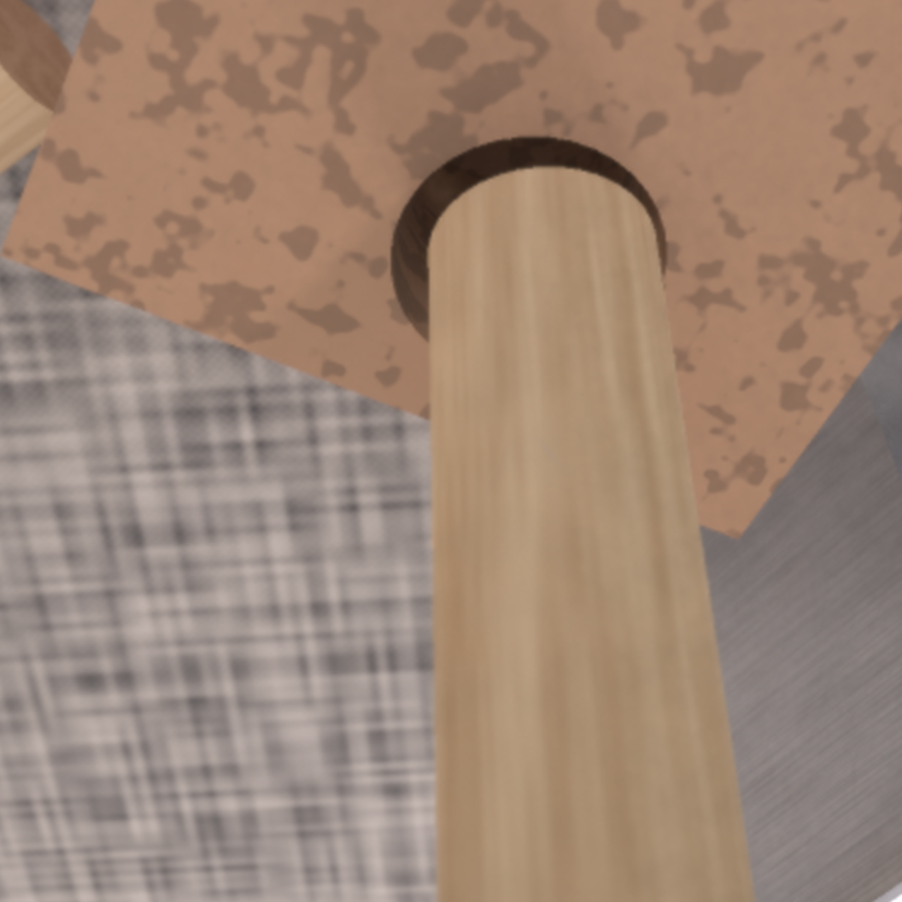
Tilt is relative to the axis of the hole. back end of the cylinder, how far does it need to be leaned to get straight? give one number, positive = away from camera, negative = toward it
-14°
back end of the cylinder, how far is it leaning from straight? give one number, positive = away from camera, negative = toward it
+14°
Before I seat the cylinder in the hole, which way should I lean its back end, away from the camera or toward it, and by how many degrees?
Toward the camera, by 14 degrees.
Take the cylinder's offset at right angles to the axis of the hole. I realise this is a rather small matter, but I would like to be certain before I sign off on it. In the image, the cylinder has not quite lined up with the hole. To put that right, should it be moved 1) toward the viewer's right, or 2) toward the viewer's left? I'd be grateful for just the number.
2
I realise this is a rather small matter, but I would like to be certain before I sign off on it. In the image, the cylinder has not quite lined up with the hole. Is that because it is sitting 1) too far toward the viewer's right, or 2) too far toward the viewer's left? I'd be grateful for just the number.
1
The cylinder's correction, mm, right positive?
-1.1 mm
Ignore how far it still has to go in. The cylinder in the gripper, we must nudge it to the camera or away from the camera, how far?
Away from the camera, 2.8 mm.
